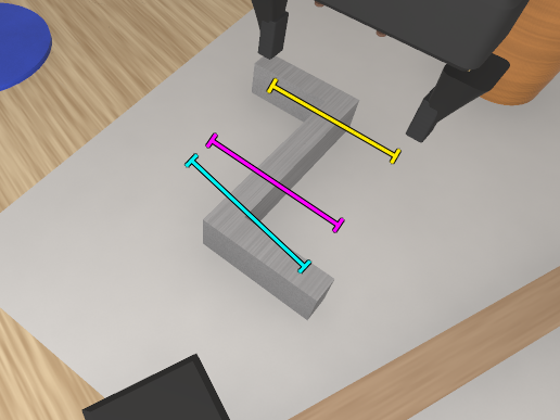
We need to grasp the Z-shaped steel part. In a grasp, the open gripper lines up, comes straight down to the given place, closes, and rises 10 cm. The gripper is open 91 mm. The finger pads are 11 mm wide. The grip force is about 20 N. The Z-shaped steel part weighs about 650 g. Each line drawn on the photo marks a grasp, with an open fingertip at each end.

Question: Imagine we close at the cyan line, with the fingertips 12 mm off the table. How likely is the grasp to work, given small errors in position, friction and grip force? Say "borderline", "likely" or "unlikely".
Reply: unlikely
